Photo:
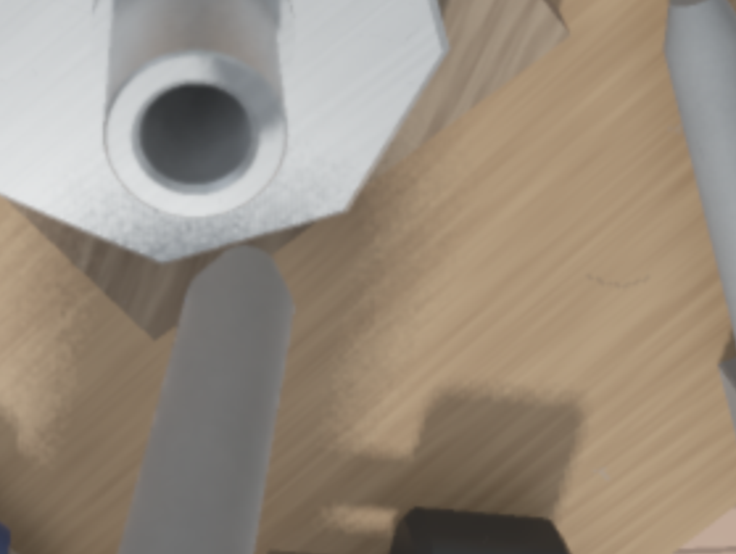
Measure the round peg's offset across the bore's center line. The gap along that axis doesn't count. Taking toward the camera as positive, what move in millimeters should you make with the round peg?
9 mm
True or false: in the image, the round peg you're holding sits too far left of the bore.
False
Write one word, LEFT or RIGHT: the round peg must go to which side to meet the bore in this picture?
LEFT
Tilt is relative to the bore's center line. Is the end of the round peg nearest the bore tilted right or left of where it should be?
right
